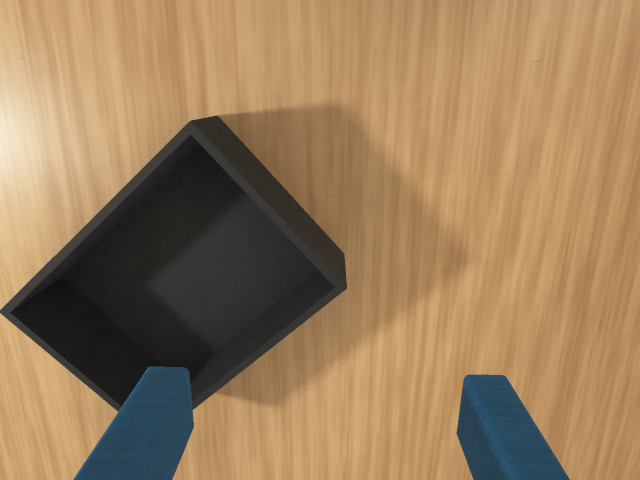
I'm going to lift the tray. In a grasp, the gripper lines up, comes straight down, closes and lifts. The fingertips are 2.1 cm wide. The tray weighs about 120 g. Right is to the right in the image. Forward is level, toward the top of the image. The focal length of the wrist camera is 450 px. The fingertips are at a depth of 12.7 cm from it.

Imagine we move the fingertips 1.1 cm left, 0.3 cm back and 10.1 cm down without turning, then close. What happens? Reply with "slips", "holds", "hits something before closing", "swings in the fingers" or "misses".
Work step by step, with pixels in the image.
Open fingertips: (231, 272) and (382, 275)
Their height above the table: 3.9 cm
Way in: clear.
The fingers overlap it by 1.0 cm from their tips.
Width at the pads: 1.5 cm
Once gripped, the pads press on it about 20° from head-on.
Weight: about 120 g
Center of mass: (188, 275), 7.9 cm horizontally from the middle of where it's gripped
The pads can hold that.
Answer: holds

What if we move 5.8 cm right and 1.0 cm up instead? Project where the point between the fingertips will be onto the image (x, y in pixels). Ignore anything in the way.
(550, 430)

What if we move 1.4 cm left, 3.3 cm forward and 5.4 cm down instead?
(290, 233)
